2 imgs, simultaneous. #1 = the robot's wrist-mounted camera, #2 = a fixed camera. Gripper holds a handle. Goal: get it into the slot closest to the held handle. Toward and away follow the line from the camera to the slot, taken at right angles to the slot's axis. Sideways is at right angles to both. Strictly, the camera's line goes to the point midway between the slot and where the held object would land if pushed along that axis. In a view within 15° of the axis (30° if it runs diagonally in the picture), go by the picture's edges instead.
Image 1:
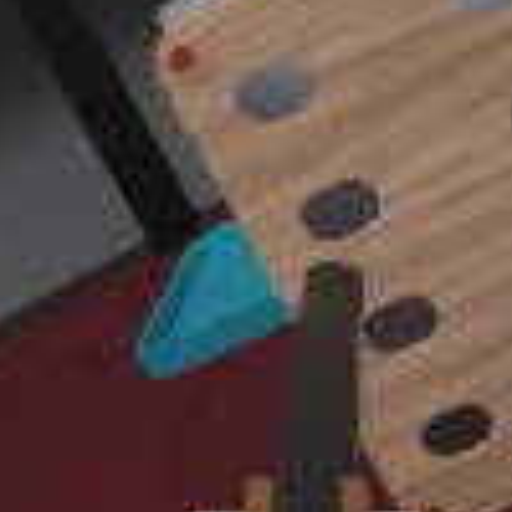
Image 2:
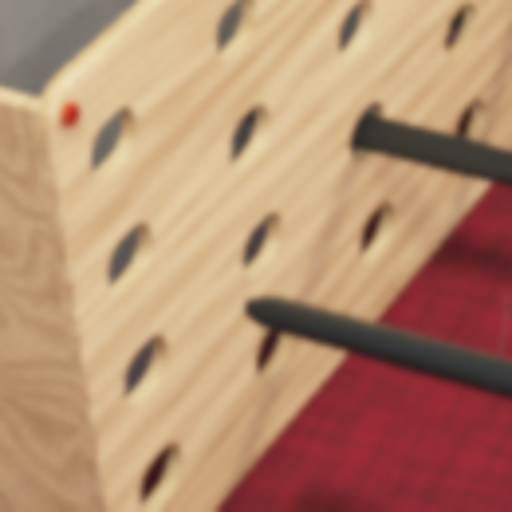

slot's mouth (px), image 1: (340, 213)
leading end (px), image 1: (334, 271)
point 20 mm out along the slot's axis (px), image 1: (342, 247)
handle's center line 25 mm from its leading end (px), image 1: (329, 326)
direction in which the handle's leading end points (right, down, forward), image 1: [0.05, -0.29, 0.95]
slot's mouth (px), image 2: (130, 258)
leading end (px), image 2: (251, 306)
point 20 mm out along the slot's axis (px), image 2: (224, 285)
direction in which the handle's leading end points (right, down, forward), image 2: [-0.83, -0.09, 0.55]
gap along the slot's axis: 2.7 cm
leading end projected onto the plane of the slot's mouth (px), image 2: (124, 268)
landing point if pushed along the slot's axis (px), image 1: (333, 222)
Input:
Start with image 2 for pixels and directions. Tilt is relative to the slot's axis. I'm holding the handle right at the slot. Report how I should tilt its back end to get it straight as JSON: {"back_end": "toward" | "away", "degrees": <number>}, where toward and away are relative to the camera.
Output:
{"back_end": "away", "degrees": 2}
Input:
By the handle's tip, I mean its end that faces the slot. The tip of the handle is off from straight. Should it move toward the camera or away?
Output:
toward
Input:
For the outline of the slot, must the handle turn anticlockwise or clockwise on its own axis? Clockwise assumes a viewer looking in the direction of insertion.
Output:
anticlockwise
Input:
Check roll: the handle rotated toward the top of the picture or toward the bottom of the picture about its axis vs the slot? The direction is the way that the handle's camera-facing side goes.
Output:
up
